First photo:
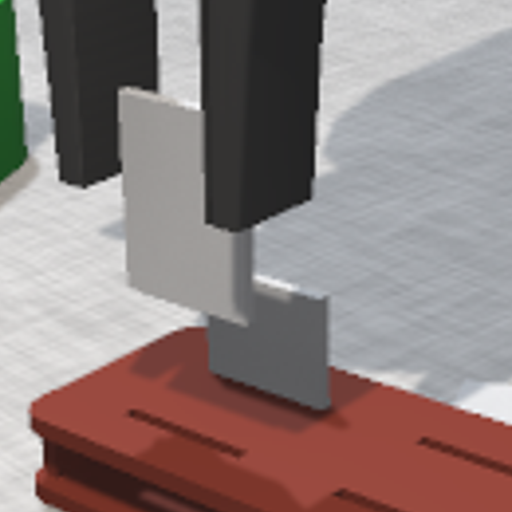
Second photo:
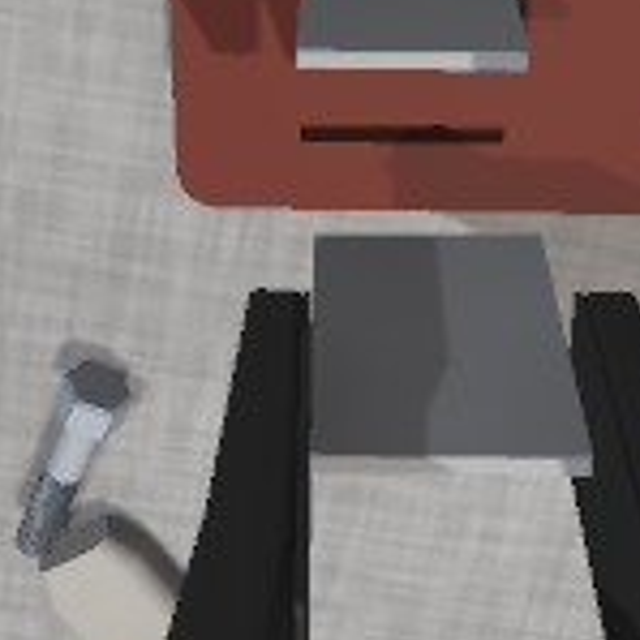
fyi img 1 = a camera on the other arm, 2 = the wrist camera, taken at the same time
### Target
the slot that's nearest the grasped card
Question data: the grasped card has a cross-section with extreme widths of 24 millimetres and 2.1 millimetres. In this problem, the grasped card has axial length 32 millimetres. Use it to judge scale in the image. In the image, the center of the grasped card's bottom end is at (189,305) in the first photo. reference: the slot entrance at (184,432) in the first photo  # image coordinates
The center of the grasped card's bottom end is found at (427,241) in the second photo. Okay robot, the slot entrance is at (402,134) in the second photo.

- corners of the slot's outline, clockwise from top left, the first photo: (123,414), (134,408), (249,452), (238,458)
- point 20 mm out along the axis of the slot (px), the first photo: (178,316)
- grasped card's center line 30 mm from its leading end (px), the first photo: (182,115)
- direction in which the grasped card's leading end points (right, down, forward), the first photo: [0.07, 0.90, 0.44]
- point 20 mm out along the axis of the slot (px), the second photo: (408,232)
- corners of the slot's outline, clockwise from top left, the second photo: (301,123), (504,126), (503,144), (301,141)
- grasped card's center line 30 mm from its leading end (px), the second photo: (449,449)
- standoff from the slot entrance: 22.3 mm
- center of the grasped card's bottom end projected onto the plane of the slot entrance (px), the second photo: (418,130)
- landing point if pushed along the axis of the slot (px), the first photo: (195,434)
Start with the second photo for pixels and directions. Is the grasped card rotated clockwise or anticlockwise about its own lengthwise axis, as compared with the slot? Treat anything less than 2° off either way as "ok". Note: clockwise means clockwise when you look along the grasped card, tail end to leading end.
ok
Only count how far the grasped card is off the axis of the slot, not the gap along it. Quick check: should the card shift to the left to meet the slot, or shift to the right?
It should shift to the left.
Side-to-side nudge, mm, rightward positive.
-1.9 mm
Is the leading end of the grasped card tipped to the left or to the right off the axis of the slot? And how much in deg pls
left, 1°
